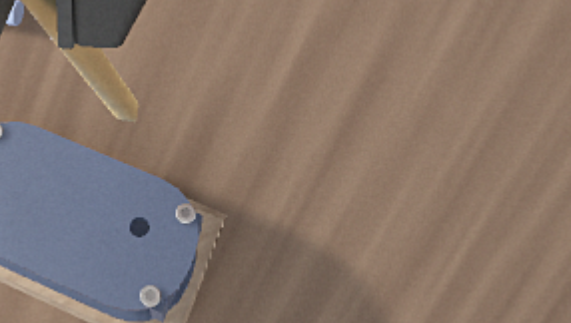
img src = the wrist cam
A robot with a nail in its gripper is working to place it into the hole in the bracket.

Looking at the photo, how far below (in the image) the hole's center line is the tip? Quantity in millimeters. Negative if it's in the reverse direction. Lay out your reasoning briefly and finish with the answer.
Tip at (134, 120), hole at (139, 226)
Gap along the axis ≈ 63.6 mm
Pushed straight in, it lands at (148, 213)
Its miss has a component of 13.7 px toward the top of the picture
Scale that way ≈ 4.32 px/mm
Offset = 13.7 / 4.32 = 3.2 mm
=> -3.2

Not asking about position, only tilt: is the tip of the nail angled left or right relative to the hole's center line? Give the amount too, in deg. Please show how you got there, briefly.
Tip at (134, 120)
30 mm back along its center line: (80, 47)
If it were straight, that would be at (123, 43)
The difference has a component of 43.9 px left
At about 7.59 px/mm, that's 43.9 / 7.59 = 5.8 mm
Its rear end leans asin(5.8 / 30) = 11° that way, so its tip points right
=> Right, 11 degrees

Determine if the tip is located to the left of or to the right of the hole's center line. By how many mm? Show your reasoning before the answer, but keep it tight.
Tip at (134, 120), hole at (139, 226)
Gap along the axis ≈ 63.6 mm
Pushed straight in, it lands at (148, 213)
Its miss has a component of 8.3 px right
Scale that way ≈ 4.35 px/mm
Offset = 8.3 / 4.35 = 1.9 mm
=> Right, 1.9 mm

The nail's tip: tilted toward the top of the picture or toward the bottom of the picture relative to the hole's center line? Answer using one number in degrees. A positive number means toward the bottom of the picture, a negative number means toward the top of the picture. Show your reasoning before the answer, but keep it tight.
Tip at (134, 120)
30 mm back along its center line: (80, 47)
If it were straight, that would be at (123, 43)
The difference has a component of 2.6 px toward the bottom of the picture
At about 6.9 px/mm, that's 2.6 / 6.9 = 0.4 mm
Its rear end leans asin(0.4 / 30) = 1° that way, so its tip points toward the top of the picture
=> -1
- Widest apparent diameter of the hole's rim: 20 px
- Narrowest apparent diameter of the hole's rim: 20 px
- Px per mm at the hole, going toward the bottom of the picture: 4.4
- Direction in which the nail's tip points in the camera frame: [0.20, 0.41, 0.89]
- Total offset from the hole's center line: 3.7 mm
